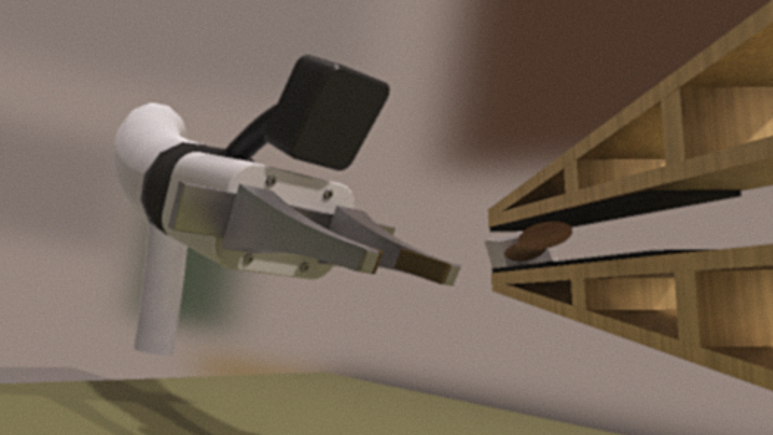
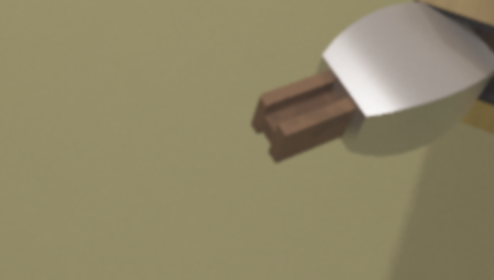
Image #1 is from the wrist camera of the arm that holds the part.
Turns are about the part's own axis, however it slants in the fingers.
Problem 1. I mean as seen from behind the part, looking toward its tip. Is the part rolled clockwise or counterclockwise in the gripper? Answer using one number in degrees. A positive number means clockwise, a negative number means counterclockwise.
-11.4
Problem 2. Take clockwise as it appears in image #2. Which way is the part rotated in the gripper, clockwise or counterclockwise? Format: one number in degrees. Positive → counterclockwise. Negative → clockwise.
-11.4
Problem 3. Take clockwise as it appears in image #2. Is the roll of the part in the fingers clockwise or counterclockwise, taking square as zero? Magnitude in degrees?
Clockwise, 11.4°
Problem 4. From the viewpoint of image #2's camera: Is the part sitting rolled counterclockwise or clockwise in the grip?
Clockwise
